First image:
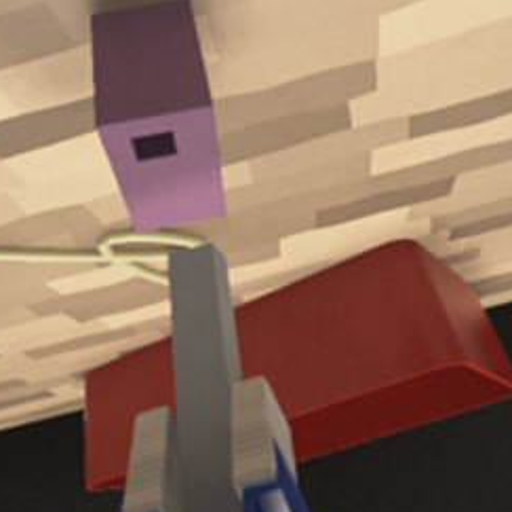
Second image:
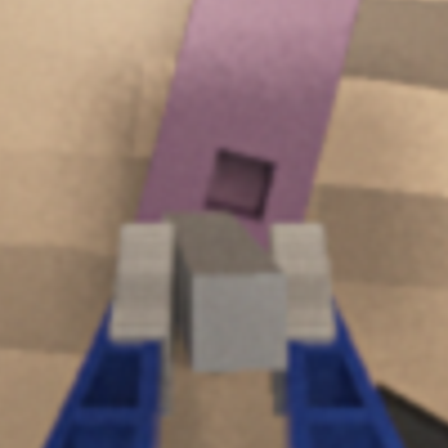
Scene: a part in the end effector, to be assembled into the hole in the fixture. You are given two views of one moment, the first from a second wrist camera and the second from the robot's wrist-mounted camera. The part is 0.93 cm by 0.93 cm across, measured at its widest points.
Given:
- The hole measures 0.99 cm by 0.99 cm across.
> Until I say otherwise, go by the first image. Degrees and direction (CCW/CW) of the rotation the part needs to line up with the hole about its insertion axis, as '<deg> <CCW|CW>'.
15 CW

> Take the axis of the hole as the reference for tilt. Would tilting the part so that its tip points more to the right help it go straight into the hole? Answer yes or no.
no

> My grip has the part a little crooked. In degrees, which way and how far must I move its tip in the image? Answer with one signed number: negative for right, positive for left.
3°

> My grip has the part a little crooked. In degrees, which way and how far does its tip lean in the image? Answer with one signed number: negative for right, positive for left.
-3°

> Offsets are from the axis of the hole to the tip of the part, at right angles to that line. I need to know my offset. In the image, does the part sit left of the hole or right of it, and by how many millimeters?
Right of it, 5.9 mm

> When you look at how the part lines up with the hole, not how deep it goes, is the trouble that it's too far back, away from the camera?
No

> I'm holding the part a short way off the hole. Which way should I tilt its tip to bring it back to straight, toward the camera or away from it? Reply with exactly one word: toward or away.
away

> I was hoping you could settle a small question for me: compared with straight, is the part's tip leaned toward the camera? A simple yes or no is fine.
Yes

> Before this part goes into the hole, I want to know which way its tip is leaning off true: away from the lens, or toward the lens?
Toward the lens
